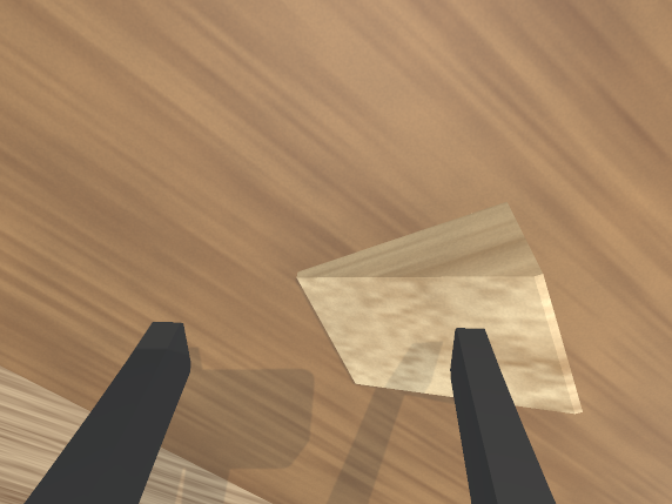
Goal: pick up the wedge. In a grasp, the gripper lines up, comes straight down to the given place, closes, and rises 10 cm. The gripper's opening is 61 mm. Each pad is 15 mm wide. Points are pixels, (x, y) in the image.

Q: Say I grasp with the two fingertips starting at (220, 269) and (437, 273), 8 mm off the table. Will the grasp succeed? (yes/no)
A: no
